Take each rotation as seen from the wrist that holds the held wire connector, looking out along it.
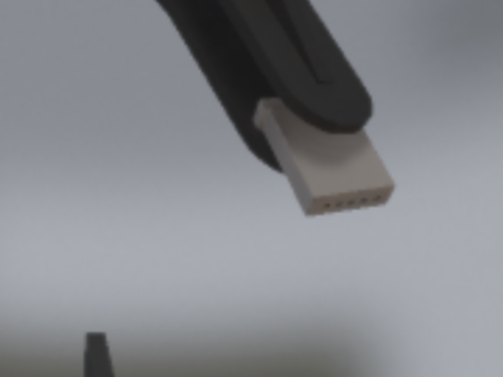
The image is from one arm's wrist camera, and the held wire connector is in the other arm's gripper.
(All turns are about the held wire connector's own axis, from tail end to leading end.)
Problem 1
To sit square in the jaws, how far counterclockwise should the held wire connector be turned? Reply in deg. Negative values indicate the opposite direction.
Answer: 18
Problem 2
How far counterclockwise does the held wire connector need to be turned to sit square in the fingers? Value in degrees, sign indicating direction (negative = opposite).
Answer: 18
